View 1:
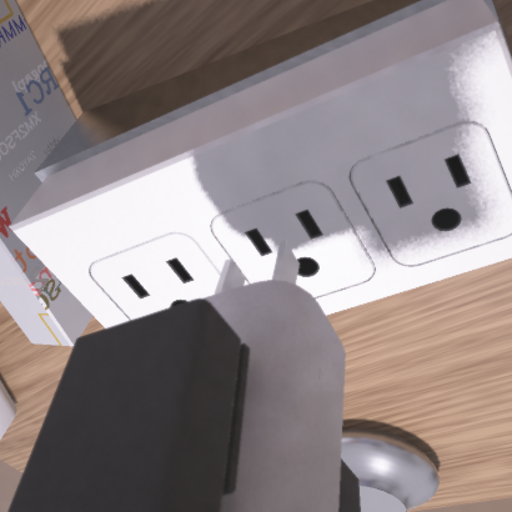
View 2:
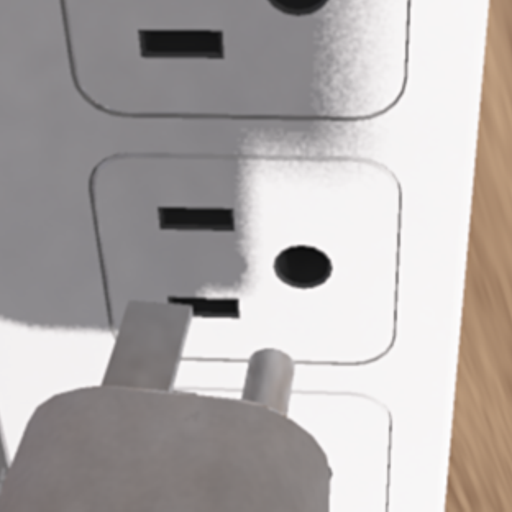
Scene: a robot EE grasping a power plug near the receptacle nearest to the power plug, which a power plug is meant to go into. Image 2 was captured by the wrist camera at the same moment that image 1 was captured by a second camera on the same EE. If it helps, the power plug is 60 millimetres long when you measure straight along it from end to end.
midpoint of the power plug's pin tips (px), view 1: (273, 278)
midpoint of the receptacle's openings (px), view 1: (294, 249)
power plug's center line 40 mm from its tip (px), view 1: (234, 459)
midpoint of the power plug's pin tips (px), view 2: (215, 355)
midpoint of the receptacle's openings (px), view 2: (248, 265)
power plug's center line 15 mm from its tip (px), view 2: (185, 478)
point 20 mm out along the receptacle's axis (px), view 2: (229, 411)
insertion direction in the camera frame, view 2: [0.06, -0.58, 0.82]
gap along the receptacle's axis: 1.0 cm
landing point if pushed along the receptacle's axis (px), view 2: (225, 284)
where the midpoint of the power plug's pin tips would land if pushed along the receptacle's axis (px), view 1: (277, 245)
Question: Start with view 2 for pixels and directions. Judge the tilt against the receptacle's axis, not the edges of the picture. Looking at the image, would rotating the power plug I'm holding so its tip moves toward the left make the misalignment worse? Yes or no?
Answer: No
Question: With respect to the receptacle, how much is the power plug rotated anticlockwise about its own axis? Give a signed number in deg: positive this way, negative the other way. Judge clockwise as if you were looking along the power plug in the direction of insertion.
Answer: -1.4
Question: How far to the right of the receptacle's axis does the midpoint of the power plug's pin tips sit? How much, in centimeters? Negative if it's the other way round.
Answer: -0.2
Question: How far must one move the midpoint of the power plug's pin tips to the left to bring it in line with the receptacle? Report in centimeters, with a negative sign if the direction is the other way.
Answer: -0.2
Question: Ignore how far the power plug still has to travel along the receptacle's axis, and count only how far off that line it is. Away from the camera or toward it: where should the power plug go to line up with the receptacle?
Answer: Toward it
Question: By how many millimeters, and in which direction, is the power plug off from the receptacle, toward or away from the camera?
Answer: 3 mm away from the camera
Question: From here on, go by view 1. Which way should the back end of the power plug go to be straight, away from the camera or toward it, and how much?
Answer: Away from the camera, 2.8 degrees.
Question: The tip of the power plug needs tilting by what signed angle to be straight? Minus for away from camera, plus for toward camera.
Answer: +2.8°
